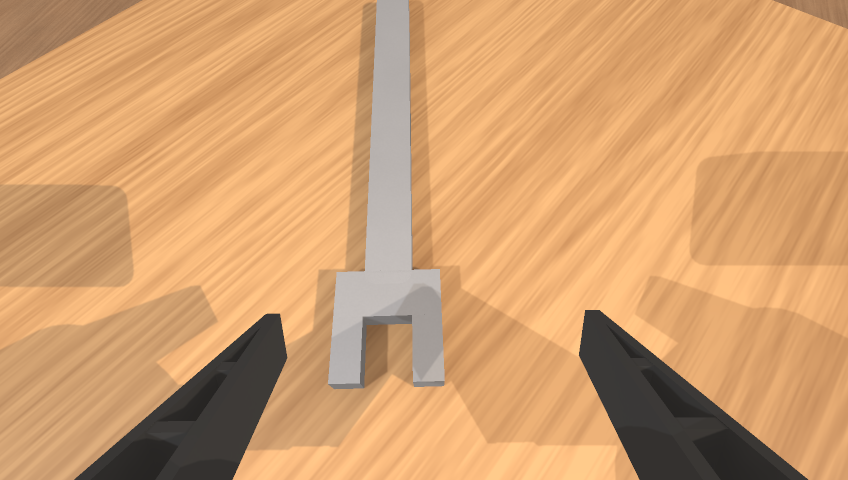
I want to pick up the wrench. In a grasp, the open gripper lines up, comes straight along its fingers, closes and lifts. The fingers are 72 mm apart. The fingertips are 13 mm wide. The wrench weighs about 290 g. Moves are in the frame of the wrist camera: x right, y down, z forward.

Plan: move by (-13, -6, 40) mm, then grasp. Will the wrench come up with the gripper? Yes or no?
No

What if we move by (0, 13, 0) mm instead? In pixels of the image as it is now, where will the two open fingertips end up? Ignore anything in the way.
(284, 387) and (581, 385)

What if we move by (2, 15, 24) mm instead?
(316, 367) and (558, 365)

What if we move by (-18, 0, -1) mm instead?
(209, 336) and (508, 333)

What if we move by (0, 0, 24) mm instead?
(309, 318) and (552, 315)
